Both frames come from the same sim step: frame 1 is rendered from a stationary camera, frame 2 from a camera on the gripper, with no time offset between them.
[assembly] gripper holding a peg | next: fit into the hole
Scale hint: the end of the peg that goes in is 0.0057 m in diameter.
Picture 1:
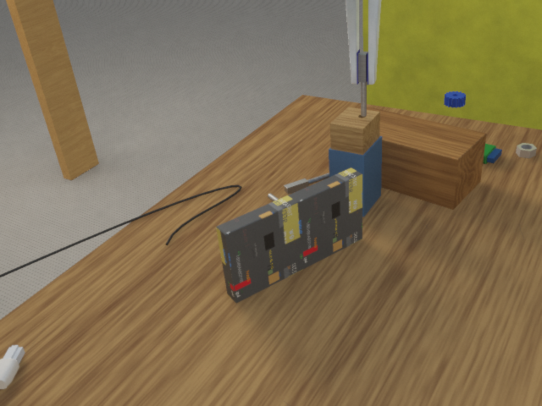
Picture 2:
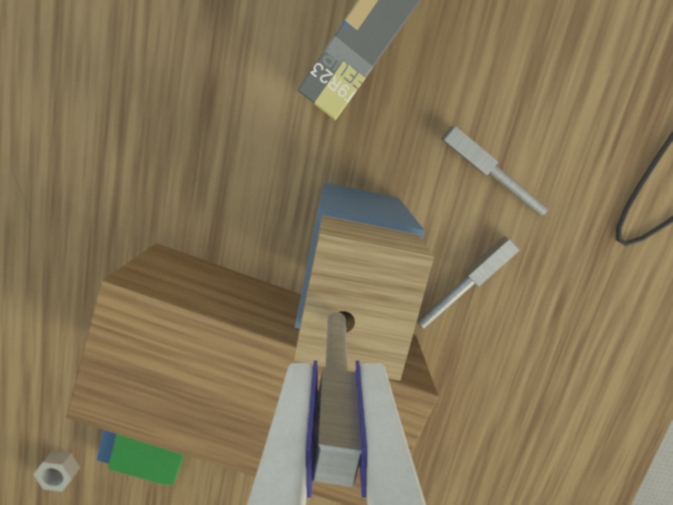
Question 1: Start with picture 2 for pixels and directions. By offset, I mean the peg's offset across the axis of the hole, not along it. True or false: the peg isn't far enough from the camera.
True
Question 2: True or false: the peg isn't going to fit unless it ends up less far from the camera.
False
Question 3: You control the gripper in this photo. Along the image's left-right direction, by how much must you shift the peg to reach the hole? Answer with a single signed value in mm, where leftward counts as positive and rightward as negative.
-2.1 mm
